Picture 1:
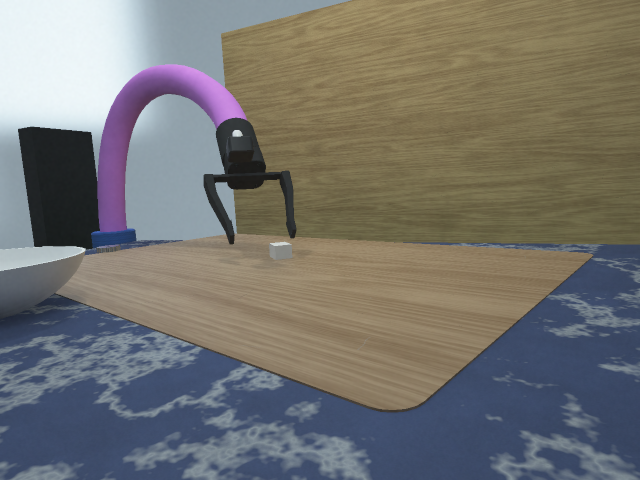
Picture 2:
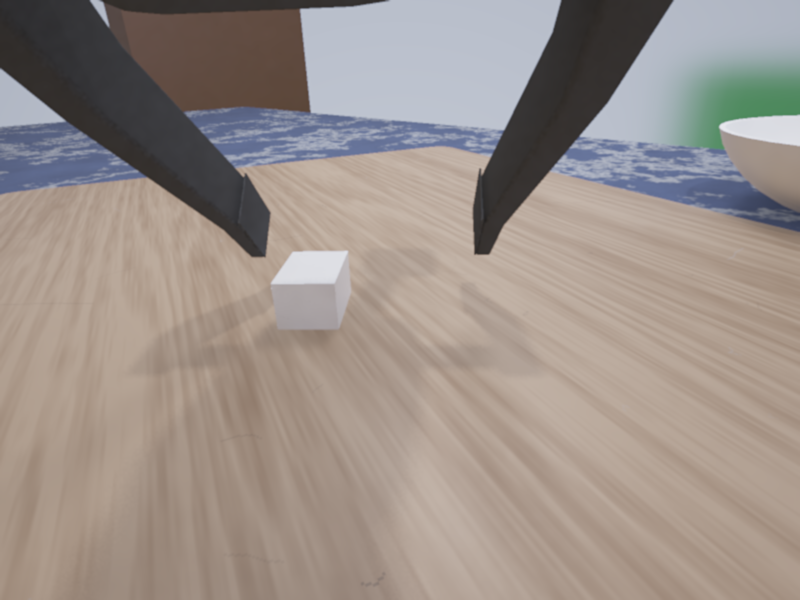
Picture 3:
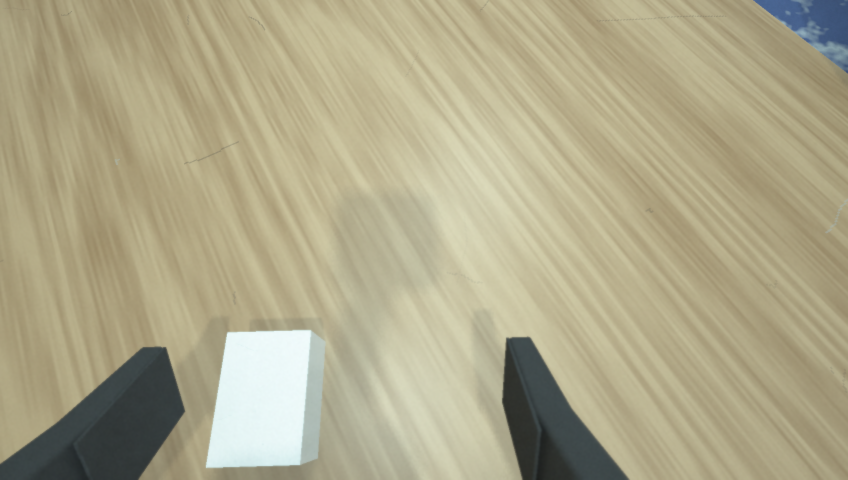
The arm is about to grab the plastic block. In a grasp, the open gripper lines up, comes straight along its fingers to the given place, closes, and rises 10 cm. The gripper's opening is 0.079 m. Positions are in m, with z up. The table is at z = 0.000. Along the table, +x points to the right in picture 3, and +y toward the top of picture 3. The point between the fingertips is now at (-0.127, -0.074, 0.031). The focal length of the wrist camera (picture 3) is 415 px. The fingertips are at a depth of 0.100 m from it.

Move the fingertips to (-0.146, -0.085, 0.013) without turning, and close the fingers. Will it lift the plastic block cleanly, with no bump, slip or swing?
Yes

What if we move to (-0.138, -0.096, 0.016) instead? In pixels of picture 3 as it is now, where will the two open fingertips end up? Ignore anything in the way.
(144, 476) and (457, 467)
